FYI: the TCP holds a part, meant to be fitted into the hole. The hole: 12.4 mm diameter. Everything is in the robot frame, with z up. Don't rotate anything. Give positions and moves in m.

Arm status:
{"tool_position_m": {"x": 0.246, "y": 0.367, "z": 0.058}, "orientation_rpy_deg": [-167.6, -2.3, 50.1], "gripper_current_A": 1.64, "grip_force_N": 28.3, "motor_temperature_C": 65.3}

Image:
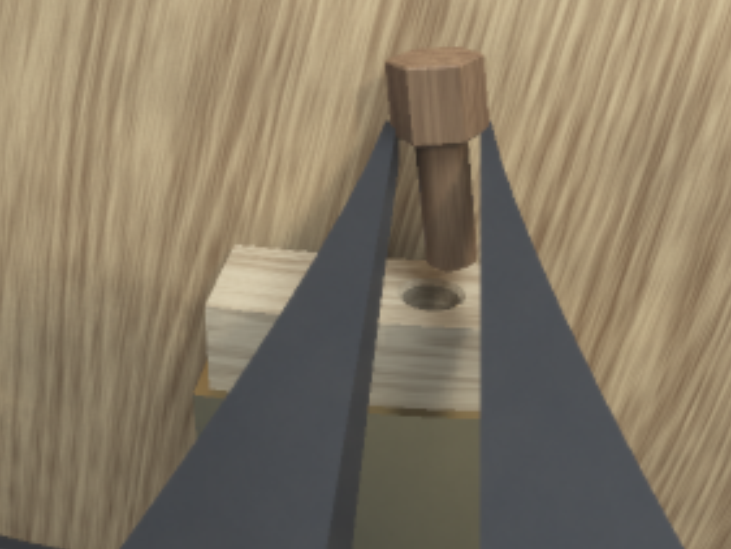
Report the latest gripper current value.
1.64 A

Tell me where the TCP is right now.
{"x": 0.246, "y": 0.367, "z": 0.058}

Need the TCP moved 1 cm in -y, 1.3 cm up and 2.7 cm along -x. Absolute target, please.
{"x": 0.219, "y": 0.357, "z": 0.071}
